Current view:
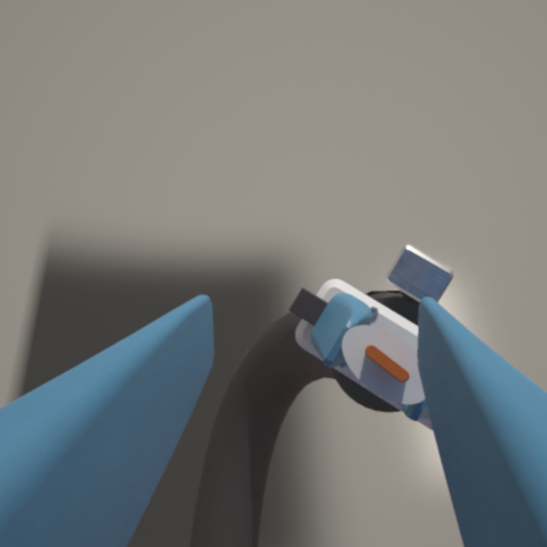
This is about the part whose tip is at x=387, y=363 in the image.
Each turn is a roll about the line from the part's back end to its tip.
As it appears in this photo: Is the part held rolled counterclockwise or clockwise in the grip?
Clockwise
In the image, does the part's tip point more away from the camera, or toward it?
Toward
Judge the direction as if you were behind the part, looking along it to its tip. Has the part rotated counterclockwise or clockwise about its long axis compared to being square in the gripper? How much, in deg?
Counterclockwise, 6°
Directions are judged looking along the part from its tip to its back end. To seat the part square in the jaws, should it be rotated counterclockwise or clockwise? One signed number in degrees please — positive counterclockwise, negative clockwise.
6
